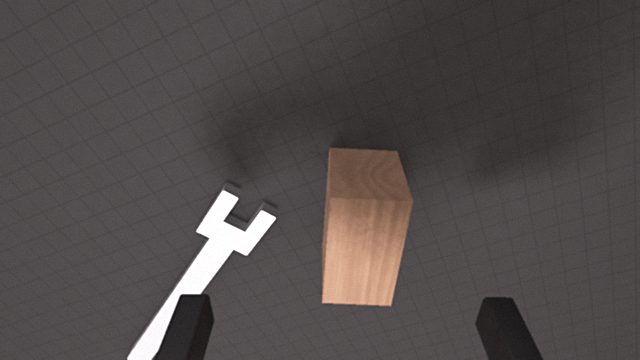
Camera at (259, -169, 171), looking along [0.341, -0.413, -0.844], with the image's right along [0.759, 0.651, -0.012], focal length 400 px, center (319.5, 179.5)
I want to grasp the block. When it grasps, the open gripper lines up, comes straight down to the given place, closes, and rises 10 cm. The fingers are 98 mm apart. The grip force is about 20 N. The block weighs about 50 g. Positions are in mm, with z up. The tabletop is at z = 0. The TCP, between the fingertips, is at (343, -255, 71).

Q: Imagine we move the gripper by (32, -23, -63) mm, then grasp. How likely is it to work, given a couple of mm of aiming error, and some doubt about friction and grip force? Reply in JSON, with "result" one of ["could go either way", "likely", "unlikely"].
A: {"result": "could go either way"}

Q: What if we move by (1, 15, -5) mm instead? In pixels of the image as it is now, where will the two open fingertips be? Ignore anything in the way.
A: (240, 274) and (508, 277)

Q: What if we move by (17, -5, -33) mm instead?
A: (255, 270) and (468, 273)
